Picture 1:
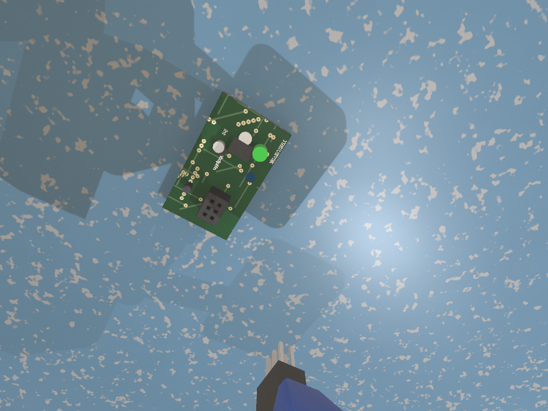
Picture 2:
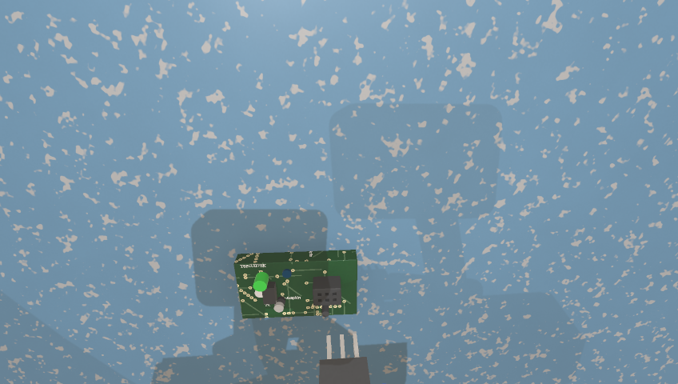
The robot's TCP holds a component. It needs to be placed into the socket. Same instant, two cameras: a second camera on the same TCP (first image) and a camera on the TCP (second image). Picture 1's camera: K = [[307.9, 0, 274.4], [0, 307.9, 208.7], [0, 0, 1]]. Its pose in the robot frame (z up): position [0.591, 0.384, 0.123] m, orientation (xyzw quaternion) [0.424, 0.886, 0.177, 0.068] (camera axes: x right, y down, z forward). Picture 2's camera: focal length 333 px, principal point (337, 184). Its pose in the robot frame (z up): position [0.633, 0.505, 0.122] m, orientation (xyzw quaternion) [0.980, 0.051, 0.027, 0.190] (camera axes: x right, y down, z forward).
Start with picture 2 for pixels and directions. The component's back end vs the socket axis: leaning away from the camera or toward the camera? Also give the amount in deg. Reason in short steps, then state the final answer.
If it were straight, the component would be seen about 47° from end-on
It's seen about 48° from end-on
Its back end leans 48 - 47 = 1° away from the camera, so its tip points toward the camera
Answer: away, 1°
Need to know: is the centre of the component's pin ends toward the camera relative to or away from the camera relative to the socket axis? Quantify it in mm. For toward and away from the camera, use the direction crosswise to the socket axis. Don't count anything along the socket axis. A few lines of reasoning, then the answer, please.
Picture 2: tip at (342, 340), socket at (327, 297)
Picture 1: tip at (279, 353), socket at (211, 209)
Let g be the gap along the axis, d the offset away from picture 2's camera, and s the offset to the right in picture 2
s ≈ 4.7 mm
In picture 2 it looks 11.2 mm out along the axis: 0.65 g + 0.76 d - 0.02 s = 11.2
In picture 1 it looks 34.2 mm across the axis (right is positive): -0.99 d - 0.11 s = 34.2
Solving: g = 58.4 mm, d = -35.1 mm
Answer: toward, 35.1 mm
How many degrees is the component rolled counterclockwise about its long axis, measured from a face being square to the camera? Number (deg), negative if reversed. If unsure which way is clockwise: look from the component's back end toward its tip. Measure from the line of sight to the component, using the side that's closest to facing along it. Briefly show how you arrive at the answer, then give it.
Across its tip, its midline runs from (327, 341) to (356, 339)
Square to the camera, that would run from (327, 341) to (356, 339)
So it's rolled about 0°
Answer: 0
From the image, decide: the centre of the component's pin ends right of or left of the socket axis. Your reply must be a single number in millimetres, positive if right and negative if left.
4.7
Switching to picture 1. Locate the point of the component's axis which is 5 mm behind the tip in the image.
(280, 367)
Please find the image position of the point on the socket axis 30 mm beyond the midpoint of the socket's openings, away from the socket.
(198, 242)
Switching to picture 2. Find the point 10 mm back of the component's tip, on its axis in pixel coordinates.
(344, 374)
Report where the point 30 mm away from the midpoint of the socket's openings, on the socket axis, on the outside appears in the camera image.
(327, 350)
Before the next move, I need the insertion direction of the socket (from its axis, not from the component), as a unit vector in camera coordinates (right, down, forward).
[-0.03, -0.38, 0.93]
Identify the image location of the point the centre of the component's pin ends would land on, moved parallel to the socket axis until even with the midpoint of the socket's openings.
(335, 232)
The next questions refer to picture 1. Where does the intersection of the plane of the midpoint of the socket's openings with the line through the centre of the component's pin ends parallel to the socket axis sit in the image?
(274, 253)
